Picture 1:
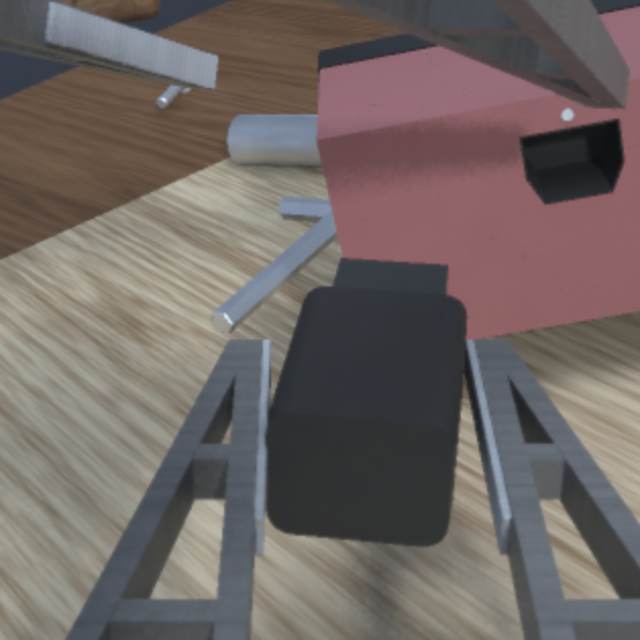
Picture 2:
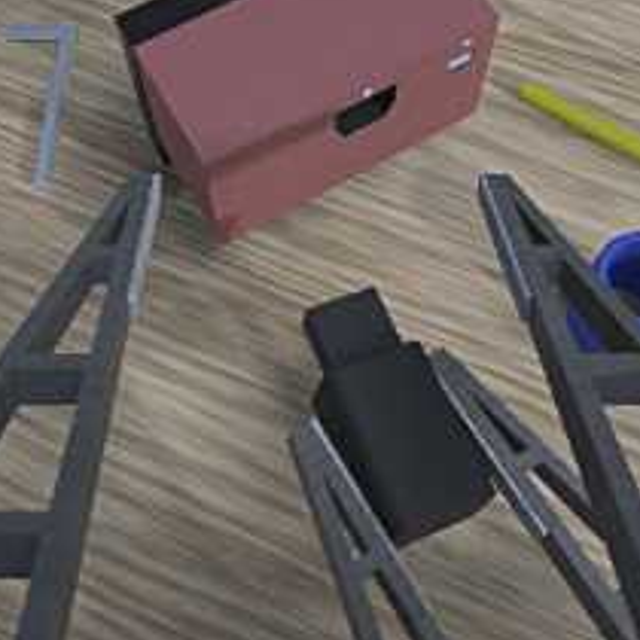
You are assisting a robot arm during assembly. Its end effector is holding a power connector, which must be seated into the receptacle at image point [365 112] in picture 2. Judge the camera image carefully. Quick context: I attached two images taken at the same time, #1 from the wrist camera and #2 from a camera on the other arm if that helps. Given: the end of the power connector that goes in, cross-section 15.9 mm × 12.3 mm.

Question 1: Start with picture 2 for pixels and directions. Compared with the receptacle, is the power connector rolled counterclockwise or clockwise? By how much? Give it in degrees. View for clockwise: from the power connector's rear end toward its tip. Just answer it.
clockwise, 12°
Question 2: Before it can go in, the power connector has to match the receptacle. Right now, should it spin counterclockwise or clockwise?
counterclockwise
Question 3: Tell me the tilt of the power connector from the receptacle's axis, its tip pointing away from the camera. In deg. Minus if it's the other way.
+3
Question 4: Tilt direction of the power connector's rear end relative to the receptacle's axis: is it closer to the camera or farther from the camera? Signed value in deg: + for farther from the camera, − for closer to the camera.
-3
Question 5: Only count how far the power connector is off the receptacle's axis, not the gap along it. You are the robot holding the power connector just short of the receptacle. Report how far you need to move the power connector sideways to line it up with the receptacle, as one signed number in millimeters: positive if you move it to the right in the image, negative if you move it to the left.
+30.8 mm
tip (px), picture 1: (393, 297)
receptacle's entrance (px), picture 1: (574, 163)
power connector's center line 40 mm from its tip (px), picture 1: (363, 448)
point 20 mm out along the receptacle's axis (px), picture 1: (592, 212)
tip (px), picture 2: (334, 309)
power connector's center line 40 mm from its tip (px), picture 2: (420, 489)
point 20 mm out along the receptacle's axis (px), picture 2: (411, 175)
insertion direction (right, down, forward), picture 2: [-0.49, -0.74, 0.47]
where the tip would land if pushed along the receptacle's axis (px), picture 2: (247, 170)
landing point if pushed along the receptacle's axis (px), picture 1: (387, 191)
